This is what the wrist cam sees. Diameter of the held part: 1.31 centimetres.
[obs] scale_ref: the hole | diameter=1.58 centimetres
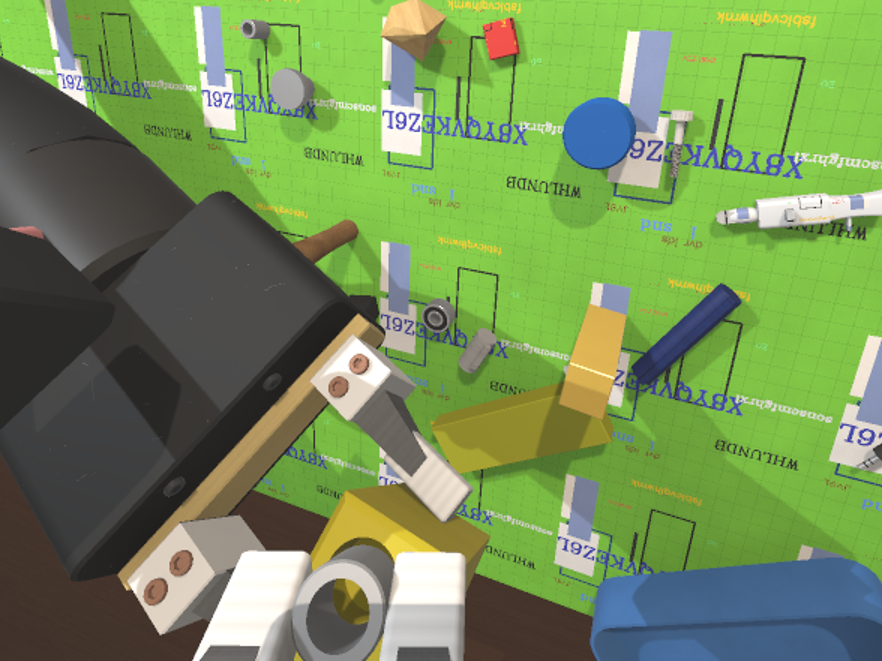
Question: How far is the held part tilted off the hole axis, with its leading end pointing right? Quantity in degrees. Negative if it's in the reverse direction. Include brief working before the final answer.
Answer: Leading end at (359, 591)
10 mm back along its center line: (346, 606)
If it were straight, that would be at (337, 606)
The difference has a component of 8.7 px right
At about 6.61 px/mm, that's 8.7 / 6.61 = 1.3 mm
Its tail end leans asin(1.3 / 10) = 7° that way, so its leading end points left
Answer: -7
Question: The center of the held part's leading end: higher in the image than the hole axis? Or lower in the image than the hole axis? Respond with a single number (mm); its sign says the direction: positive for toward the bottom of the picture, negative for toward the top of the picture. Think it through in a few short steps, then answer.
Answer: Leading end at (359, 591), hole at (359, 581)
Gap along the axis ≈ 26.2 mm
Pushed straight in, it lands at (400, 564)
Its miss has a component of 18.1 px toward the top of the picture
Scale that way ≈ 5.79 px/mm
Offset = 18.1 / 5.79 = 3.1 mm
Answer: -3.1
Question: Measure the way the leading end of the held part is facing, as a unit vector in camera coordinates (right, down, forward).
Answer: [-0.01, 0.43, 0.90]
